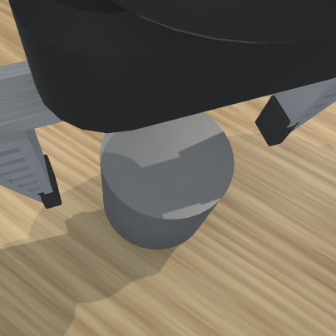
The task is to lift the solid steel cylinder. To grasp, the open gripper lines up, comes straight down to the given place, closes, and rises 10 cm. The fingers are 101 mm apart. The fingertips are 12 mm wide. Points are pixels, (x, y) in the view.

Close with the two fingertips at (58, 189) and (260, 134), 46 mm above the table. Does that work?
Yes.
